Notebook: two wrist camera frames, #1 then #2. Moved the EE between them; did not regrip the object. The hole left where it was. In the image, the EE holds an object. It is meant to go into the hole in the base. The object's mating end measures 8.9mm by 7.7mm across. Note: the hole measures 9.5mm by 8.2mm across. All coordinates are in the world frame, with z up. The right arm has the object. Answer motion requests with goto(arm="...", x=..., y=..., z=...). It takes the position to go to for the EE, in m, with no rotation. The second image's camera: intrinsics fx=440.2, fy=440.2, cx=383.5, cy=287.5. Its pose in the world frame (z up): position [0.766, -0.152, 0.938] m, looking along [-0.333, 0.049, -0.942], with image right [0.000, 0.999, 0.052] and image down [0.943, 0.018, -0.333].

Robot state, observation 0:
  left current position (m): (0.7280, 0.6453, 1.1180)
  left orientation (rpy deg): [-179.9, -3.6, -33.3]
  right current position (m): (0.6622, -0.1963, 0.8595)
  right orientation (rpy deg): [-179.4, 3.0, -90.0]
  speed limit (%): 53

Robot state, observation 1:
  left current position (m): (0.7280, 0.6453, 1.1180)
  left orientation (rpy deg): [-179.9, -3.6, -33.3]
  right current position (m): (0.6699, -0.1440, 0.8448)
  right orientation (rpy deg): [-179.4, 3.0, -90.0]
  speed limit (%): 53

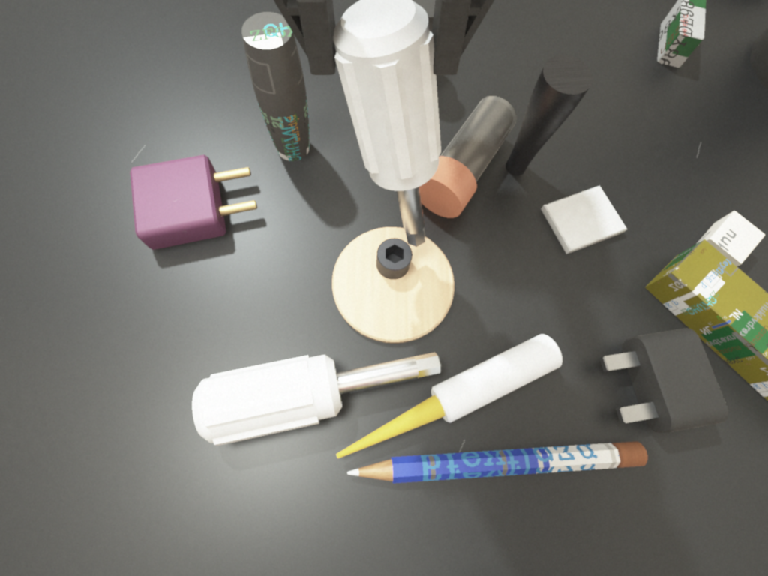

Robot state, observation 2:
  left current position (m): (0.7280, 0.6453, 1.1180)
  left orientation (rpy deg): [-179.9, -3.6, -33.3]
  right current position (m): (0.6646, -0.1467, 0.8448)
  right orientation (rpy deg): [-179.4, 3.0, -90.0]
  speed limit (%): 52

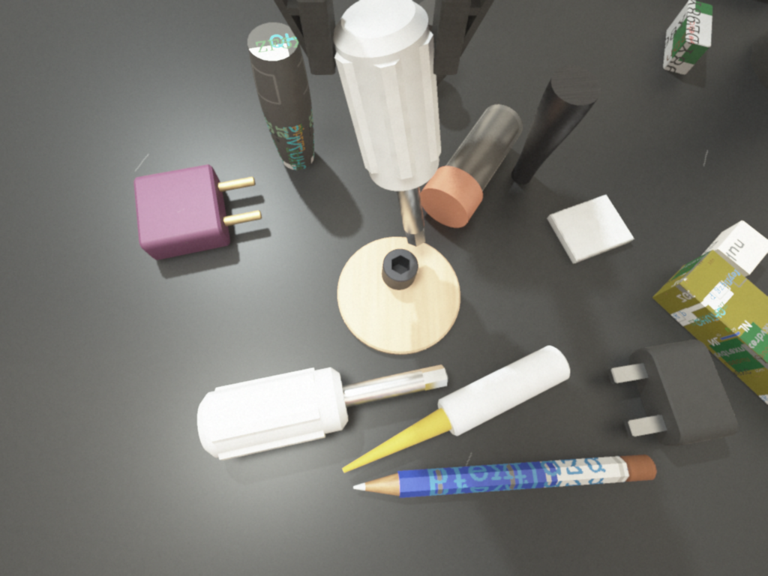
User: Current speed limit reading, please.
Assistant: 52%

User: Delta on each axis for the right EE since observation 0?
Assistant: (0.0024, 0.0496, -0.0147)

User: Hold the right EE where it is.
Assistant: goto(arm="right", x=0.6646, y=-0.1467, z=0.8448)
